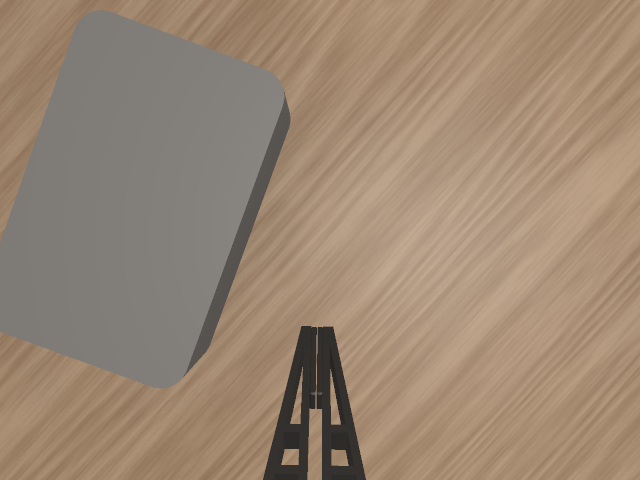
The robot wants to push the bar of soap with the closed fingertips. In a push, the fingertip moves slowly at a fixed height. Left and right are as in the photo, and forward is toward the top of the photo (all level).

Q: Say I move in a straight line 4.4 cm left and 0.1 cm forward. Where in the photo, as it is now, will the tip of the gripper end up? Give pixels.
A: [139, 329]

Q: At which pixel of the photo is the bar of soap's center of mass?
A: [149, 203]

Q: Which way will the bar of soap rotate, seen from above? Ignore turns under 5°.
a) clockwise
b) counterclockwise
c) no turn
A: a
